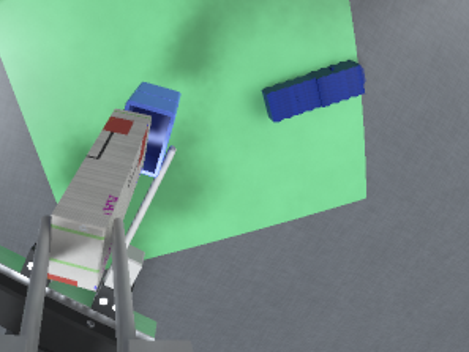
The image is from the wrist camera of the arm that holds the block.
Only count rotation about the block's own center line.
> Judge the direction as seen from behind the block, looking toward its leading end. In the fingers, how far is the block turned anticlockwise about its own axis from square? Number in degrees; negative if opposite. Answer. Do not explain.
-3.6
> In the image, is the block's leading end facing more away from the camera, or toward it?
Away
